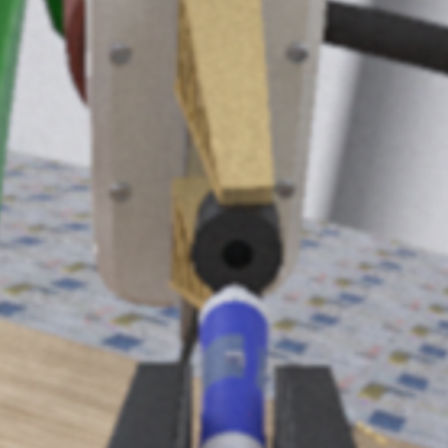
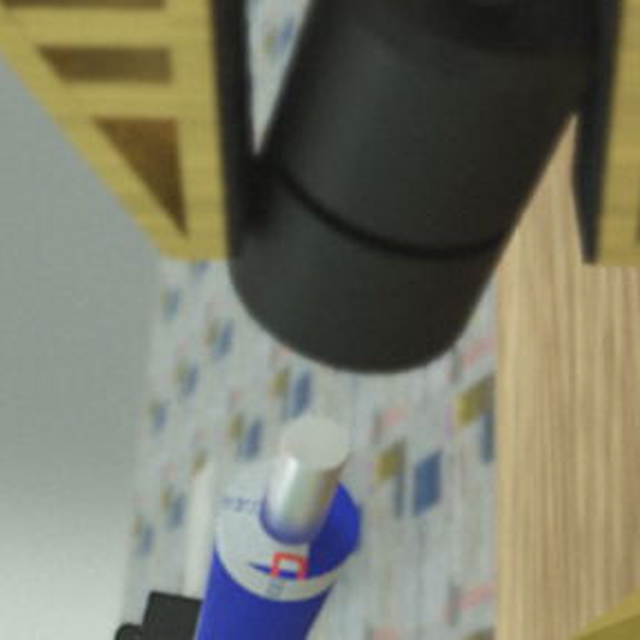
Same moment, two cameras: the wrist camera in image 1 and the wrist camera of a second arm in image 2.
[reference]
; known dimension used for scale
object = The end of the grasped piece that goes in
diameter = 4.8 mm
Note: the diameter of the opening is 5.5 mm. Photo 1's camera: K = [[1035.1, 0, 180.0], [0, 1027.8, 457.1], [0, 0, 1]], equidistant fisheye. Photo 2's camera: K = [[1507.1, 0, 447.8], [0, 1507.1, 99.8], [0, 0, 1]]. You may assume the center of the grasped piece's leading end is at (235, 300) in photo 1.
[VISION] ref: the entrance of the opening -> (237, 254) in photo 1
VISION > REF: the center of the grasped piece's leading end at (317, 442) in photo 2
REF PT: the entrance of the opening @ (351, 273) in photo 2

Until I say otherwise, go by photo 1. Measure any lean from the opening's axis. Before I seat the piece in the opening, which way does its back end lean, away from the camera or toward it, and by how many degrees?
Away from the camera, by 3 degrees.

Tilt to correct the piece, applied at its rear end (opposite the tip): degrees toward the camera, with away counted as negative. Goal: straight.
3°

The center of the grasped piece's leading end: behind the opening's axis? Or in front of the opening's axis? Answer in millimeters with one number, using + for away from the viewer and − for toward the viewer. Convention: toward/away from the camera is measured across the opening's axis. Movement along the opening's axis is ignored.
2.4

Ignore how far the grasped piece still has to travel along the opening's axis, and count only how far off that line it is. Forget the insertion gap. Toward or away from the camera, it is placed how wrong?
Too far away from the camera
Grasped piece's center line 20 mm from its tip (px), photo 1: (234, 354)
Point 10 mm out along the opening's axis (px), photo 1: (237, 272)
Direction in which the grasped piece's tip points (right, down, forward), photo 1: [0.05, -0.51, 0.86]
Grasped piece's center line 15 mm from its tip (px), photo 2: (275, 561)
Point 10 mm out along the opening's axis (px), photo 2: (310, 372)
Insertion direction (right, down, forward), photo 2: [0.31, -0.73, -0.61]
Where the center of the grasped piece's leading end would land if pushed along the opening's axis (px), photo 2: (388, 280)
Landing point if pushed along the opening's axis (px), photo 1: (235, 268)

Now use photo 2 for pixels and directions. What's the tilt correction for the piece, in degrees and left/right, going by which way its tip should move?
3° right

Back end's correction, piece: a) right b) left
b
